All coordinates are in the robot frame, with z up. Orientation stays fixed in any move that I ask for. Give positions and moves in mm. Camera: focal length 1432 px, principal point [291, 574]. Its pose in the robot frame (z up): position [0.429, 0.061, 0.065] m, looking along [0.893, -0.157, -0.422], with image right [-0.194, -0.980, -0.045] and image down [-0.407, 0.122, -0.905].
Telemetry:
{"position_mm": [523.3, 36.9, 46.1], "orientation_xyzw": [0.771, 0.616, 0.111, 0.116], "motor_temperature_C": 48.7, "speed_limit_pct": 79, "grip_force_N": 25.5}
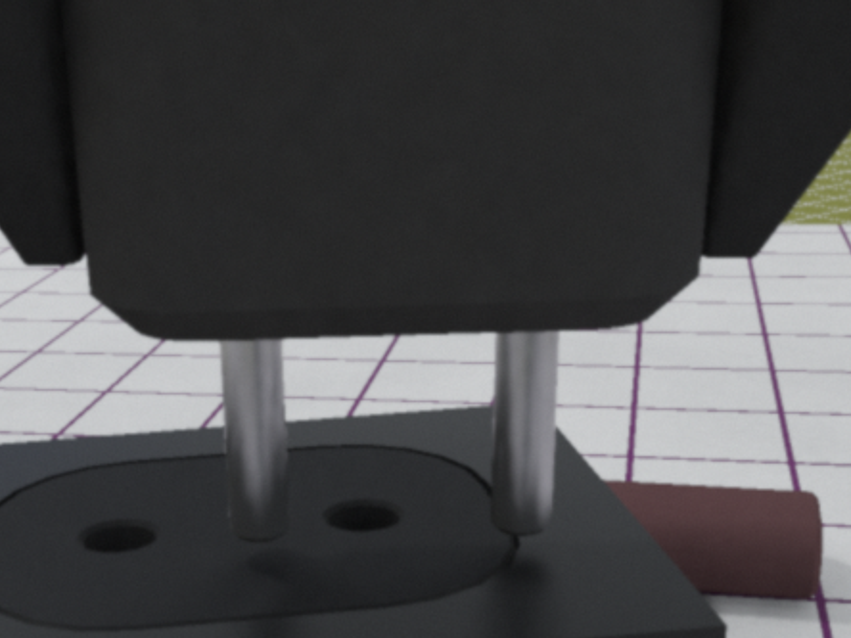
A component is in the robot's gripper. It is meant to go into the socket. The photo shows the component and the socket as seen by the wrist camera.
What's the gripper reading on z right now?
46.1 mm
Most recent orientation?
[0.771, 0.616, 0.111, 0.116]
